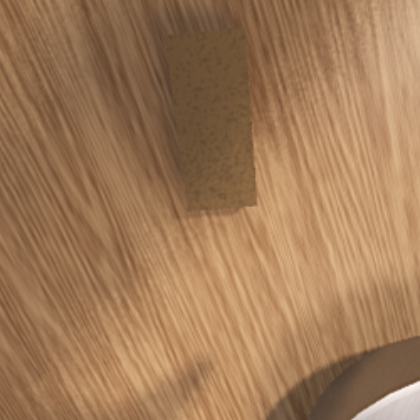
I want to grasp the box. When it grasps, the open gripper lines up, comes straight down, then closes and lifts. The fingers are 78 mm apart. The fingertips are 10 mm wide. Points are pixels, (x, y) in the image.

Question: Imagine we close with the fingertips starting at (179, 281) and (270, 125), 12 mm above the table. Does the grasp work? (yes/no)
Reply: no
